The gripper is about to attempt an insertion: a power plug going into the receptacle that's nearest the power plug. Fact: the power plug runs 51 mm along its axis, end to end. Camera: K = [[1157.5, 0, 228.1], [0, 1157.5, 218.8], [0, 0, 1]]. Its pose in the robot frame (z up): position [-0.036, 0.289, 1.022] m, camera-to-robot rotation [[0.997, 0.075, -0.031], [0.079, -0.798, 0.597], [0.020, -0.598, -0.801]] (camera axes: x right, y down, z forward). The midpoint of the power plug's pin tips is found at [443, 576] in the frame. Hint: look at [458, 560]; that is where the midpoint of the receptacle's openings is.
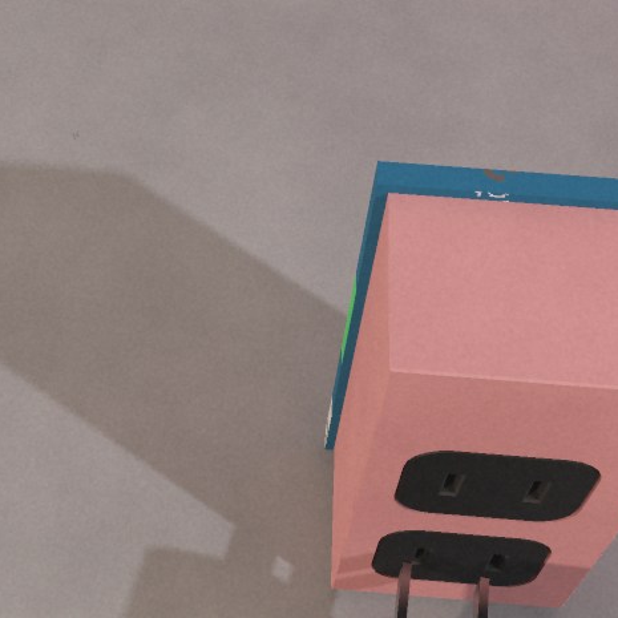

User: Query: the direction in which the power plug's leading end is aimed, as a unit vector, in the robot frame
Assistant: [0.12, 0.99, -0.09]

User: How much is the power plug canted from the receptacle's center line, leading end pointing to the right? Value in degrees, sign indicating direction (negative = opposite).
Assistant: +6

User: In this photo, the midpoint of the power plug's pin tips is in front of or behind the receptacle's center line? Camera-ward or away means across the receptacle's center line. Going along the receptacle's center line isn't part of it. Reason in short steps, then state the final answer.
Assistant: Leading end at [443, 576], receptacle at [458, 560]
Gap along the axis ≈ 3.6 mm
Pushed straight in, it lands at [442, 555]
Its miss has a component of 4.1 px toward the viewer
Scale that way ≈ 2.21 px/mm
Offset = 4.1 / 2.21 = 1.9 mm
Answer: in front

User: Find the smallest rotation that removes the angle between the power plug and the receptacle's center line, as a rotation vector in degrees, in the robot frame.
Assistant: [5, 0, 7]

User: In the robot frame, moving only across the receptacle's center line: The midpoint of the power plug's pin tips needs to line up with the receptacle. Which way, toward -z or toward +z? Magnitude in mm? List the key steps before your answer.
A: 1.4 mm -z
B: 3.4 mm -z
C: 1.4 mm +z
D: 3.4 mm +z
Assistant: Move to the right ≈ 2.7 mm, along [0.98, 0.00, 0.18]
Move away from the viewer ≈ 1.9 mm, along [0.18, 0.00, -0.98]
z: 2.7 × 0.18 + 1.9 × -0.98 = -1.4 mm
Answer: A

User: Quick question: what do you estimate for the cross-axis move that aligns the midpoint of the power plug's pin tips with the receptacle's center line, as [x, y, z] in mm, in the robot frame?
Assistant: [3.0, 0.0, -1.3]

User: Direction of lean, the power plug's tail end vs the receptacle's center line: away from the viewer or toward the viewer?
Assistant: toward

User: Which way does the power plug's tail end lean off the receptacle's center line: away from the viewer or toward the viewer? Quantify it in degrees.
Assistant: 6° toward

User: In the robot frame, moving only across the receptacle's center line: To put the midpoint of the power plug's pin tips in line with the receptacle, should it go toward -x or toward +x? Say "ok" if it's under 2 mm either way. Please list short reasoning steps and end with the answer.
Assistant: Move to the right ≈ 2.7 mm, along [0.98, 0.00, 0.18]
Move away from the viewer ≈ 1.9 mm, along [0.18, 0.00, -0.98]
x: 2.7 × 0.98 + 1.9 × 0.18 = 3.0 mm
Answer: +x
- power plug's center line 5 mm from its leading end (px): [440, 604]
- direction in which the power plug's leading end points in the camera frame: [0.20, -0.73, 0.66]
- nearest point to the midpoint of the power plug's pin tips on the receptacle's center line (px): [459, 580]
